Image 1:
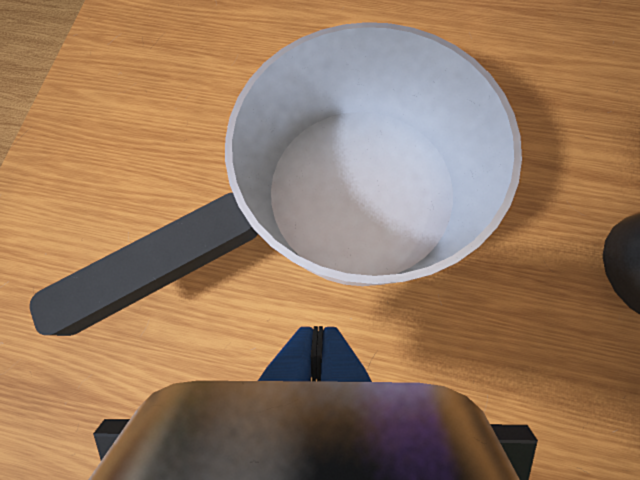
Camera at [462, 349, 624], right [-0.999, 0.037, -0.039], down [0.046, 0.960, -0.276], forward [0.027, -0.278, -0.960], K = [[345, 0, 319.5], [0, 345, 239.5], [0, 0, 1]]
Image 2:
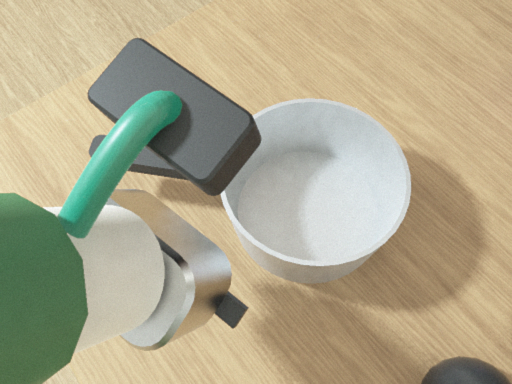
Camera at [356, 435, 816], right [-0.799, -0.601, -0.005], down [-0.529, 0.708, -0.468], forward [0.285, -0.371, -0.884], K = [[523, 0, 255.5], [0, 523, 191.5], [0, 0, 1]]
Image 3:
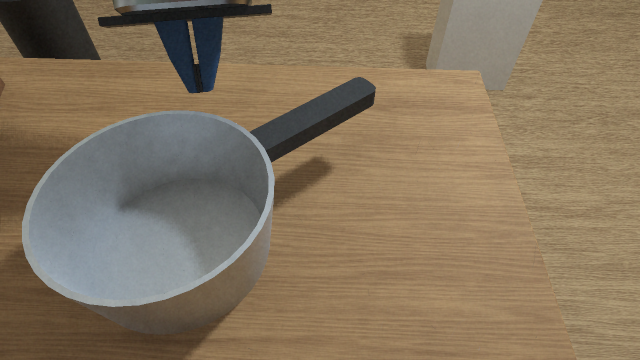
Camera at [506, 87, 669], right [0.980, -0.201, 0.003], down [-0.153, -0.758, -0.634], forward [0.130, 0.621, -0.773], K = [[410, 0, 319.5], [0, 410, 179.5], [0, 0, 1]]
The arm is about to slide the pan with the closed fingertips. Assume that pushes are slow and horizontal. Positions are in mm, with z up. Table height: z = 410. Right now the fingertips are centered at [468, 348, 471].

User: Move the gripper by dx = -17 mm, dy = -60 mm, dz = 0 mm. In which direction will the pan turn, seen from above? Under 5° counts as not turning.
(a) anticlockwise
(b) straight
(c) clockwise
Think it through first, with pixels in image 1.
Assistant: The push goes from [318, 338] to [349, 204].
In image 1, it goes mostly up.
The center of mass is at [354, 180]. Projected to the push's height, it's at [359, 147].
The push's line passes through the center of mass.
Pushing up, through the center of mass, slides it with almost no turn.
Answer: b
